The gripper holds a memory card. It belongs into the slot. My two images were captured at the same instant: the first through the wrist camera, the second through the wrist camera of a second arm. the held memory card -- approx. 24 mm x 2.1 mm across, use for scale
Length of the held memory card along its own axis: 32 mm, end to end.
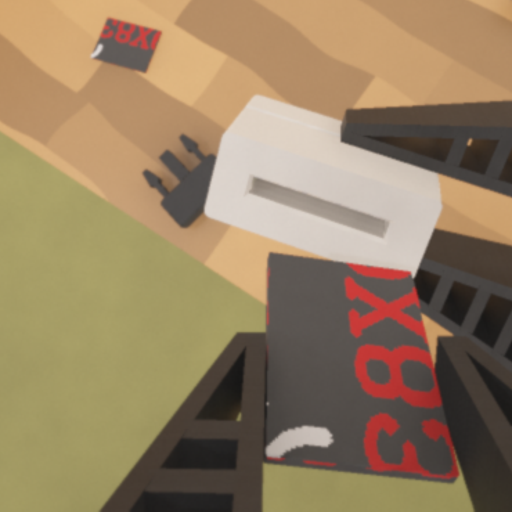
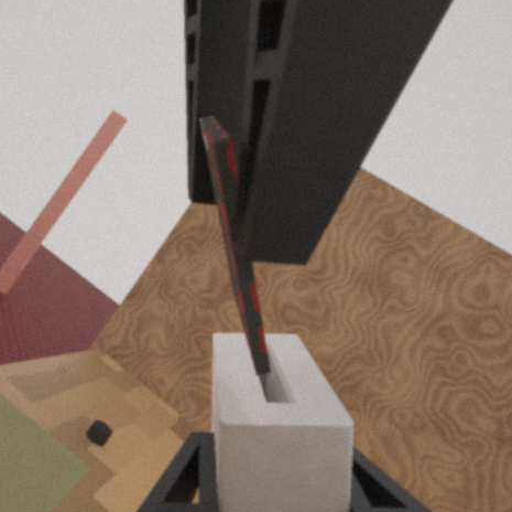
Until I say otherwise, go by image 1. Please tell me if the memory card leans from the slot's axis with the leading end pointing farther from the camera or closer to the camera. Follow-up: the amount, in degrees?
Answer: closer, 13°
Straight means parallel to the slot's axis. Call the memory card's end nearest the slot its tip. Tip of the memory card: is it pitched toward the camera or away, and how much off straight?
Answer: Toward, 13°
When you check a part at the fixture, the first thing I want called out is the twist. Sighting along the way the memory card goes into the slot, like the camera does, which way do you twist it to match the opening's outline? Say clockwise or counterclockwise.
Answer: clockwise
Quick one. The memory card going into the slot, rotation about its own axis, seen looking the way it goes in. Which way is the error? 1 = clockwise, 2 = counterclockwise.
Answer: 2
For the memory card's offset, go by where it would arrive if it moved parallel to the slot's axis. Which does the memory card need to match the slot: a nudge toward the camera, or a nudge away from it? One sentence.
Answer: It needs a nudge toward the camera.
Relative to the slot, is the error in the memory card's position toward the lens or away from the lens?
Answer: Away from the lens
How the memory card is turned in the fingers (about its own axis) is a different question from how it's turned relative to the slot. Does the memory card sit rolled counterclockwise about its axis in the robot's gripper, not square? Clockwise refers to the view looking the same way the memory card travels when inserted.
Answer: no
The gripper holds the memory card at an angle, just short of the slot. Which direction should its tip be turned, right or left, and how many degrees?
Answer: Right, 13 degrees
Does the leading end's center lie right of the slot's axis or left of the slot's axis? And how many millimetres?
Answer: right, 6 mm
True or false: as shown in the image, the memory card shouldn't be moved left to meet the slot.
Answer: False
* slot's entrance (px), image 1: (317, 209)
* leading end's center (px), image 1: (339, 264)
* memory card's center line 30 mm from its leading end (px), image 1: (360, 453)
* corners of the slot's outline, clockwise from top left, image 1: (252, 177), (390, 223), (383, 240), (247, 194)
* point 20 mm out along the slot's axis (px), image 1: (299, 273)
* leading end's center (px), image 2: (249, 329)
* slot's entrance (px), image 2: (267, 368)
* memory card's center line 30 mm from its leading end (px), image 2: (215, 141)
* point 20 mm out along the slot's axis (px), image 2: (270, 253)
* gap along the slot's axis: 9 mm
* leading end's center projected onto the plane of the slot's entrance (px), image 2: (248, 382)
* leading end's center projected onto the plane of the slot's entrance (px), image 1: (344, 237)
